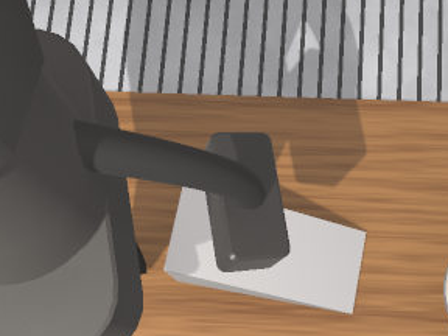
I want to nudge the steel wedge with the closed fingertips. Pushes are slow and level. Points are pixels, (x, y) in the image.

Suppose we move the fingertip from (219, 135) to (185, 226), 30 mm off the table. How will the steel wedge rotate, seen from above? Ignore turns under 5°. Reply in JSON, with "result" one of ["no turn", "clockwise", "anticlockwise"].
{"result": "anticlockwise"}
